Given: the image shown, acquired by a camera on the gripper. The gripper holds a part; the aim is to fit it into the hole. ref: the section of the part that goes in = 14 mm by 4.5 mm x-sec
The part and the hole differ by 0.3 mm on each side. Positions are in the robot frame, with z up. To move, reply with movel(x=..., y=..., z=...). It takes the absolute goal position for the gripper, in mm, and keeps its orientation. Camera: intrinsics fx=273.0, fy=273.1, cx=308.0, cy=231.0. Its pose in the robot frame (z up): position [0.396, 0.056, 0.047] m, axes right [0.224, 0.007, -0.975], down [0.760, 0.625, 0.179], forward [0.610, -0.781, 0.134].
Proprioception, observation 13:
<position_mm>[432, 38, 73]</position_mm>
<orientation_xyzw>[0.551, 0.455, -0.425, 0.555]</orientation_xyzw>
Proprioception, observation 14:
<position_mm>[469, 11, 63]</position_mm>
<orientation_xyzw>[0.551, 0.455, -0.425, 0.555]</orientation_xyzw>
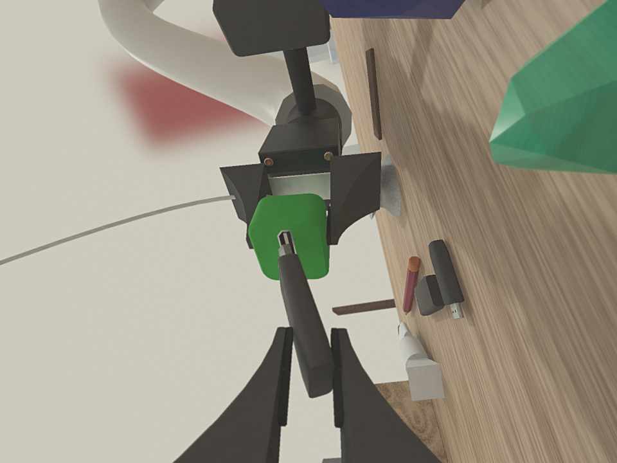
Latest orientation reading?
[0.551, 0.455, -0.425, 0.555]
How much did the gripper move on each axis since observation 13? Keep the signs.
[37, -27, -10]
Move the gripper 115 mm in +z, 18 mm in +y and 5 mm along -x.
movel(x=464, y=29, z=178)
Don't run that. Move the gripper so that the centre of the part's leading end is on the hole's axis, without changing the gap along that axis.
movel(x=469, y=11, z=63)
